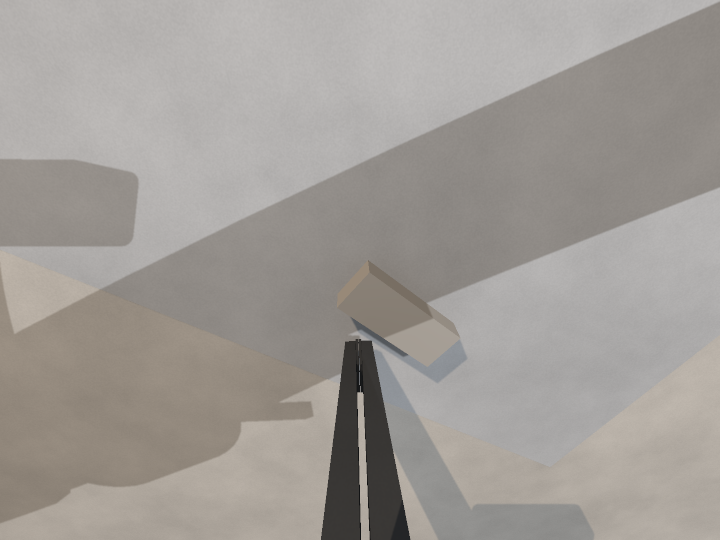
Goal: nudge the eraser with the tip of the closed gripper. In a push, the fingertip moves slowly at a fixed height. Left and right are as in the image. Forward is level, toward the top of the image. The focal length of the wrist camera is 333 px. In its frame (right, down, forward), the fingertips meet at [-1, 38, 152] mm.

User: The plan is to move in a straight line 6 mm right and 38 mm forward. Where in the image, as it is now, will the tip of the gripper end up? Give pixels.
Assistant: [373, 280]

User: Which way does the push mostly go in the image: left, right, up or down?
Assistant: up

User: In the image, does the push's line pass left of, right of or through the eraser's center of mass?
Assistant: Left of it

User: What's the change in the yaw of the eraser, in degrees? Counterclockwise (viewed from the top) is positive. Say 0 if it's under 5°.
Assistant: -40

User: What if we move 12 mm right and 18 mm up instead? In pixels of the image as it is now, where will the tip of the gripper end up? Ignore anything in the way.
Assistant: [389, 381]

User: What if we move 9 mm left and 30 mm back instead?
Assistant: [340, 399]
